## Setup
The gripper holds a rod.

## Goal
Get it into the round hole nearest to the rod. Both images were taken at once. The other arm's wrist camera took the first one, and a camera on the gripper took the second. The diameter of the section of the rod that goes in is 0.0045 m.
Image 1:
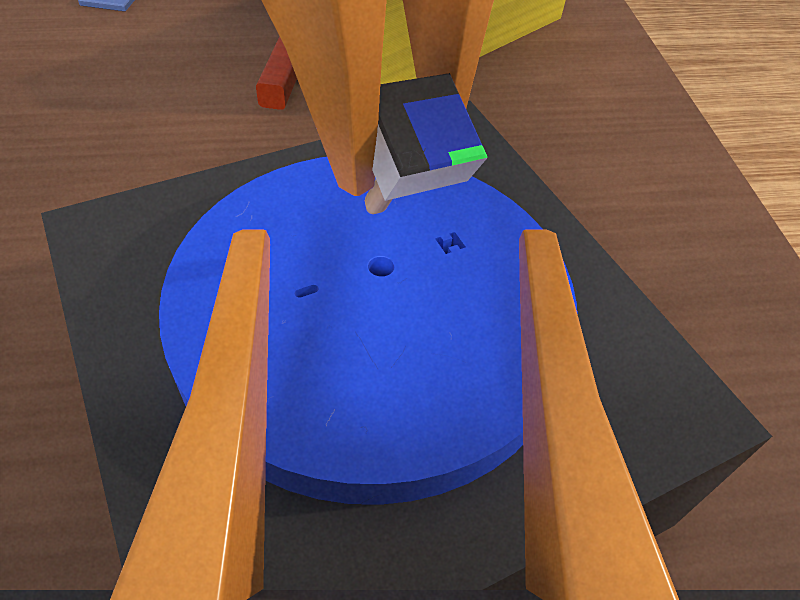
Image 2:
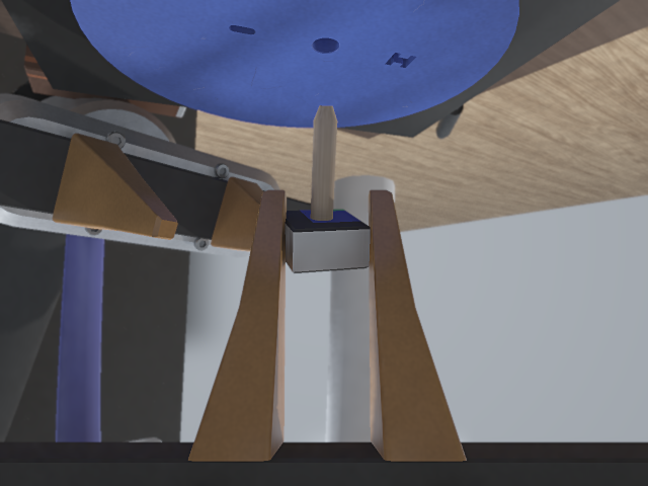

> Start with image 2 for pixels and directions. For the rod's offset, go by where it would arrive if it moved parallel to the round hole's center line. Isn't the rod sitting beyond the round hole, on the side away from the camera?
No
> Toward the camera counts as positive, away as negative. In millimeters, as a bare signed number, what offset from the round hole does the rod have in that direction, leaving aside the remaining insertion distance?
3
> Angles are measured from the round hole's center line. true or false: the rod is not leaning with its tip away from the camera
true
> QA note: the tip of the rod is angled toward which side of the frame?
Right
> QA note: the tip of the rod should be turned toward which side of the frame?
Left
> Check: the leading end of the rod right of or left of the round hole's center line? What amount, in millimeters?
0 mm
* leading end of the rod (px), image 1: (372, 208)
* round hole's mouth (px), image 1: (381, 266)
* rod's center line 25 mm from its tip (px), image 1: (416, 138)
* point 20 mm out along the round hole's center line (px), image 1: (384, 193)
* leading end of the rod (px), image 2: (326, 105)
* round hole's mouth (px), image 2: (325, 46)
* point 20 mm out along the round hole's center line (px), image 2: (324, 144)
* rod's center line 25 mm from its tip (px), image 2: (321, 235)
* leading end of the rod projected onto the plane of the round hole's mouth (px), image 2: (327, 36)
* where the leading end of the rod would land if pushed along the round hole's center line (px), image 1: (370, 256)
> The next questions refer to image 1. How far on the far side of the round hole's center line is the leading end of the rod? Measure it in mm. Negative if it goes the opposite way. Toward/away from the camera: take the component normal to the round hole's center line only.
2
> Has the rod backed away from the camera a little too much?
Yes
